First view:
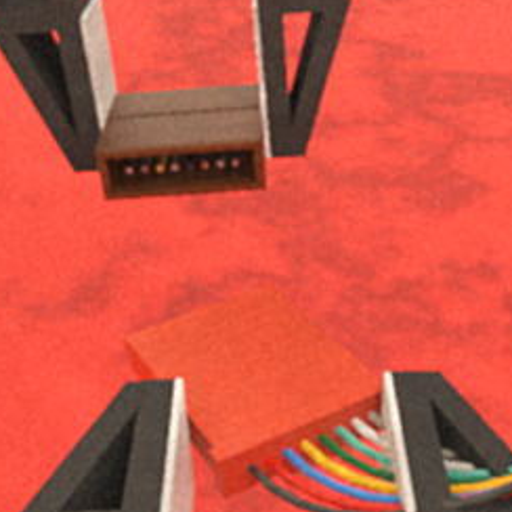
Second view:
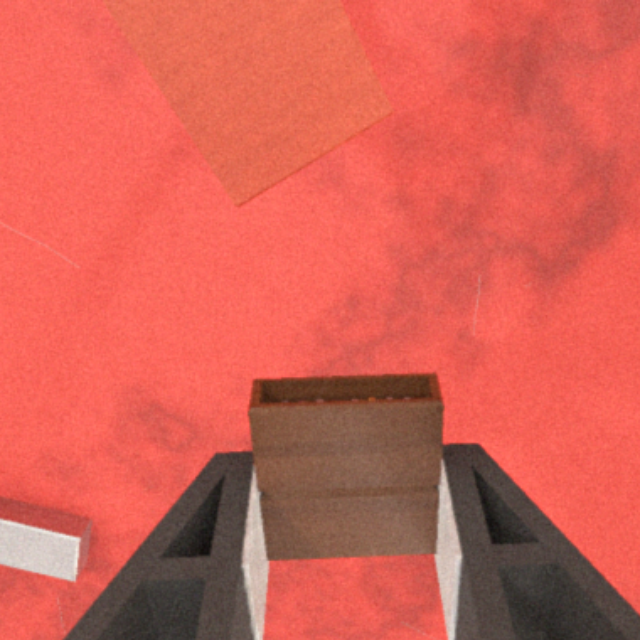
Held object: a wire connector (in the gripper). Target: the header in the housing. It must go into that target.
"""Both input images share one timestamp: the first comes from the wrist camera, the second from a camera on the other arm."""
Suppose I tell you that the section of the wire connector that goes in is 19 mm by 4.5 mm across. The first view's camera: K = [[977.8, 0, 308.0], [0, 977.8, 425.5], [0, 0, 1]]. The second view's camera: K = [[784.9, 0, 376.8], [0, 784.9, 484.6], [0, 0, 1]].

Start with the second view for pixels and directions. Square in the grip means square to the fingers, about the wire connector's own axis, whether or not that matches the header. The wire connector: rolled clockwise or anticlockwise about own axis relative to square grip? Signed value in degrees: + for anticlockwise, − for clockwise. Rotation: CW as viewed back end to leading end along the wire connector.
4
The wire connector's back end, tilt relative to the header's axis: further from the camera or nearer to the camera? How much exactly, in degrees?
3° further
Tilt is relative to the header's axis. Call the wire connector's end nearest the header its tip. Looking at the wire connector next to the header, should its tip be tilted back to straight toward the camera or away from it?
Its tip should be tilted back away from the camera.
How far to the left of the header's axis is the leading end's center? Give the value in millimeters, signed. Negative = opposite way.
2
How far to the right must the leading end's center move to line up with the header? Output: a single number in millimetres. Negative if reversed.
2
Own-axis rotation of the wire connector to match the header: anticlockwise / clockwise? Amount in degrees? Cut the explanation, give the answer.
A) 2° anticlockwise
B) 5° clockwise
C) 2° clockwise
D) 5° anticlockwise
C
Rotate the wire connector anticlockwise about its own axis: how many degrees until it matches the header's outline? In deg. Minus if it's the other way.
-2
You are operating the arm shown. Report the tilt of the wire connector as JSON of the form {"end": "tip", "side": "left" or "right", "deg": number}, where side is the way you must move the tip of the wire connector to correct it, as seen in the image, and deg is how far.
{"end": "tip", "side": "left", "deg": 28}
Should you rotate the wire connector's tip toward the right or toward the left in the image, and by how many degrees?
Toward the left, 28°
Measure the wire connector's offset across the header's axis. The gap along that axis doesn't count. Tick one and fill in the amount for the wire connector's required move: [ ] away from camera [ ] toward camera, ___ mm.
Toward camera, 10 mm
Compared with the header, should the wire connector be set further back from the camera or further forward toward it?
Further forward
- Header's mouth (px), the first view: [181, 171]
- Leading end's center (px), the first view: [201, 324]
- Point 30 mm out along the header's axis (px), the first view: [163, 280]
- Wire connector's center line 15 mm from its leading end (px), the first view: [260, 386]
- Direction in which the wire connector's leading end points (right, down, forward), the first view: [-0.50, -0.52, 0.69]
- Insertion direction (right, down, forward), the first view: [-0.04, -0.60, 0.80]
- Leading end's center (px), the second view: [314, 157]
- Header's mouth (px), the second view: [345, 389]
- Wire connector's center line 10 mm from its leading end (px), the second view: [261, 64]
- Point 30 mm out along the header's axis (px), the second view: [334, 100]
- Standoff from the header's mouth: 22 mm
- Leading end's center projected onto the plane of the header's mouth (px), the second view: [324, 347]
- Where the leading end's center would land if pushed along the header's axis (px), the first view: [209, 240]
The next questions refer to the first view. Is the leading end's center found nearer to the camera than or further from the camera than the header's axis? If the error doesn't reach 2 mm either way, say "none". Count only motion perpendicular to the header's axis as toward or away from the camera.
Further
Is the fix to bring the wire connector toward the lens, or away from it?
Toward the lens, 9 mm.
